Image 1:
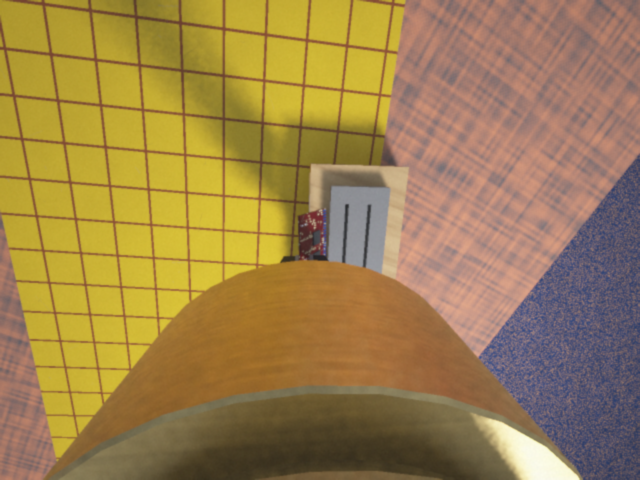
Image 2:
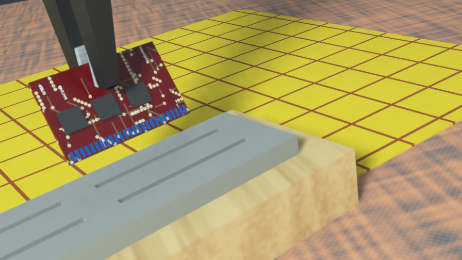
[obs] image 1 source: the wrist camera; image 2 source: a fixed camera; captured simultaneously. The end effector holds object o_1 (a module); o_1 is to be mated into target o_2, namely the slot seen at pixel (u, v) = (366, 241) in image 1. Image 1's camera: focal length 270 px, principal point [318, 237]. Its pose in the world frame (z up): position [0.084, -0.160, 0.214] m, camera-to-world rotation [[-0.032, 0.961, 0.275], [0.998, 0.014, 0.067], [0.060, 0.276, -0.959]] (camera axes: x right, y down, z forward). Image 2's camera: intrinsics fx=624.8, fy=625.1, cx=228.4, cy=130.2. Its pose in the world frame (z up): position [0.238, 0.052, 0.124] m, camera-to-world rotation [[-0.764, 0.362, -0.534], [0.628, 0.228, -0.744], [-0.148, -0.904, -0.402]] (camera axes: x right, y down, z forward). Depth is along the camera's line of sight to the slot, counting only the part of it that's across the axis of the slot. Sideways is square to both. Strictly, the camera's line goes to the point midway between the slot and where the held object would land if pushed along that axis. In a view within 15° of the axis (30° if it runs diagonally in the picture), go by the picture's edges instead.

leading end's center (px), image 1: [325, 245]
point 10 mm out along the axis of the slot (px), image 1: [369, 245]
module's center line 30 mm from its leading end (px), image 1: [302, 258]
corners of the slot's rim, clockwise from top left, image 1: [367, 204], [371, 204], [365, 276], [361, 276]
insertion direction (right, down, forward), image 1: [-0.06, -0.28, 0.96]
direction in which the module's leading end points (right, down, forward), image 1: [0.49, -0.23, 0.84]
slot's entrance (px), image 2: [187, 167]
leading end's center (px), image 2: [133, 137]
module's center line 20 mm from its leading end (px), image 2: [108, 90]
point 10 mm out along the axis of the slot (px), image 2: [182, 141]
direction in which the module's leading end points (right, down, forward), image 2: [0.47, 0.88, -0.06]
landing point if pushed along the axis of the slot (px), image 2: [135, 148]
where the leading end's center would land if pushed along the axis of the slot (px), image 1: [324, 243]
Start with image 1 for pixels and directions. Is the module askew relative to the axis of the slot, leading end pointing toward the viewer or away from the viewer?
away
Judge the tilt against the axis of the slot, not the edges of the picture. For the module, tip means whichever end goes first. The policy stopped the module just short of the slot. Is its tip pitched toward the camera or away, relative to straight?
Its tip is pitched away from the camera.
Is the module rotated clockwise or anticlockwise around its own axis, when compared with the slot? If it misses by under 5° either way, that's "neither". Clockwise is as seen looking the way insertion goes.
neither
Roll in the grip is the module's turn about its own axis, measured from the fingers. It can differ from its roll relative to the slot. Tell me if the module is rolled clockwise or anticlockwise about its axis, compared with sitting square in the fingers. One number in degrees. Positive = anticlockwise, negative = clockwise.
-0.4
